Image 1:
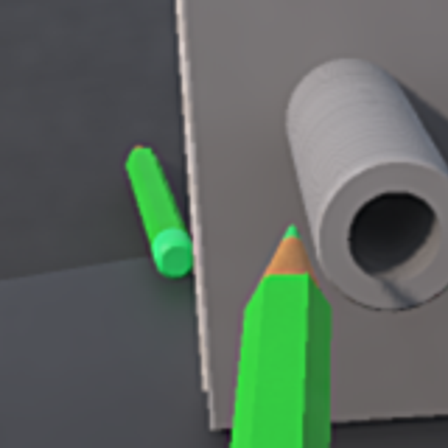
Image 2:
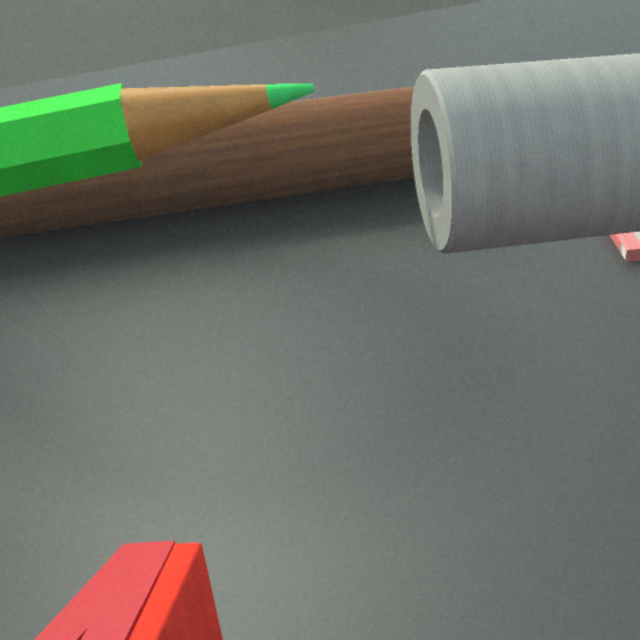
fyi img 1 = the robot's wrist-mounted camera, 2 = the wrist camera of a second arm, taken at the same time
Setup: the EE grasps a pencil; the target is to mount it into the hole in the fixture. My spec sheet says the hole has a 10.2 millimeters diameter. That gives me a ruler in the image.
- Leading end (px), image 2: x=313, y=87
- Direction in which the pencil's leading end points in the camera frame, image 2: [0.97, -0.22, 0.11]
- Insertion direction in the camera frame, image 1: [0.03, -0.42, 0.91]
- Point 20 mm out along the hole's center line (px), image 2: x=215, y=183
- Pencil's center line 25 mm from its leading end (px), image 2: x=57, y=140
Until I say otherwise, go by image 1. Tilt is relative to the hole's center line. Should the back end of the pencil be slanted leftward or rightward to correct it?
It should be slanted rightward.
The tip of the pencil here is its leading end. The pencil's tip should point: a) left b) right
a
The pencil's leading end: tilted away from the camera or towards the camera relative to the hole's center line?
Towards
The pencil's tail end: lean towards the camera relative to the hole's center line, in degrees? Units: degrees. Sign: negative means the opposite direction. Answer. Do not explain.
-8
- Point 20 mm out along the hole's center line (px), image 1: x=416, y=290
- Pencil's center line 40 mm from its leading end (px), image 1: x=281, y=427
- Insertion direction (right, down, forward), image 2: [0.95, -0.13, 0.27]
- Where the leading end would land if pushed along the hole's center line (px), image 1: x=288, y=208
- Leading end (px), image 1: x=292, y=229
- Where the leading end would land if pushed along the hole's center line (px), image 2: x=403, y=80
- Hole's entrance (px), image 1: x=394, y=237
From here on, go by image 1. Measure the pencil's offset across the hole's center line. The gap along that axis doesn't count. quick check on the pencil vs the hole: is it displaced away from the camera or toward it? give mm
toward the camera, 6.9 mm
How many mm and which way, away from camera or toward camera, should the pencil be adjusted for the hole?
6.9 mm away from the camera.
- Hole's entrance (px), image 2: x=430, y=163
